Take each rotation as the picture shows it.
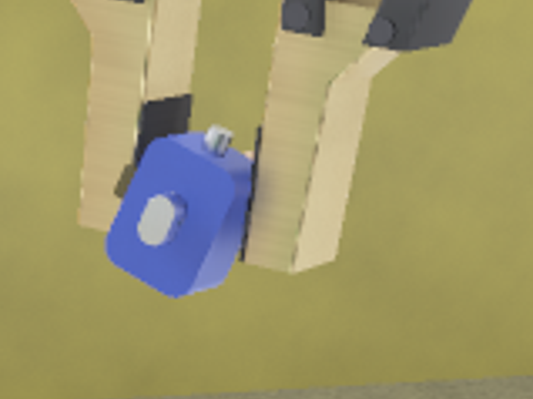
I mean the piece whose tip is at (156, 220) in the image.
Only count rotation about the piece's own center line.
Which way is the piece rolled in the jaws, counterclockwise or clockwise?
Clockwise
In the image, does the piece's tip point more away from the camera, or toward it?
Toward
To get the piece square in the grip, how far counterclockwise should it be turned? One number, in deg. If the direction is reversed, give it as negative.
17.5
